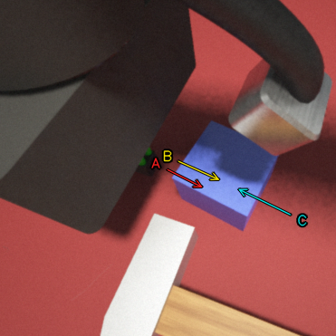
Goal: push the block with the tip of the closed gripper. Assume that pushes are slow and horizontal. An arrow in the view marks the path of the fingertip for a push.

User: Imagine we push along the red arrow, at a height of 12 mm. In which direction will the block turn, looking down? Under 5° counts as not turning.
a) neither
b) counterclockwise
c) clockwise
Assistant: b
